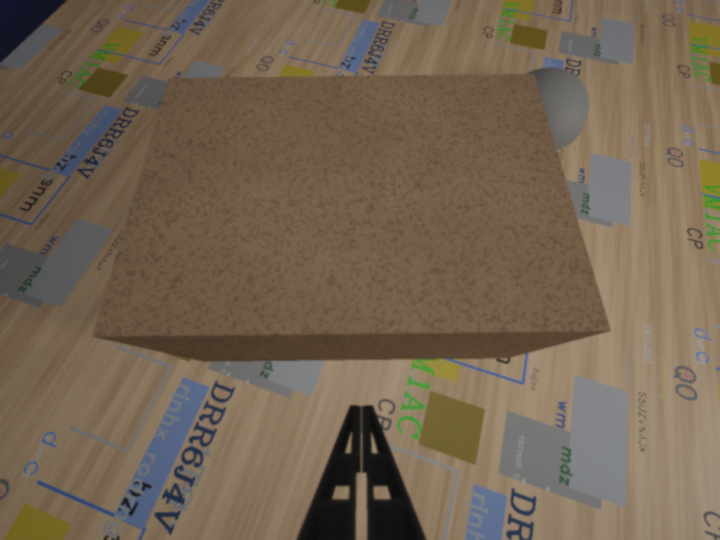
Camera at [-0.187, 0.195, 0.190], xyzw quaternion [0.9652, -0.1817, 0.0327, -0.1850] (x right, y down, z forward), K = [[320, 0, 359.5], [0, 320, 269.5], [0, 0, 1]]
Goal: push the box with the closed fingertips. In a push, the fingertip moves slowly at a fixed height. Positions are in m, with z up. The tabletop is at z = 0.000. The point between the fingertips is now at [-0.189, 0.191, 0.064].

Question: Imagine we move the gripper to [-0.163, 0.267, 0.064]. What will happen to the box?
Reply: It slides along with almost no turn.

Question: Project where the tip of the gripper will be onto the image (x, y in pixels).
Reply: [352, 217]

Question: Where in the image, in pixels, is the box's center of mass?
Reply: [353, 231]
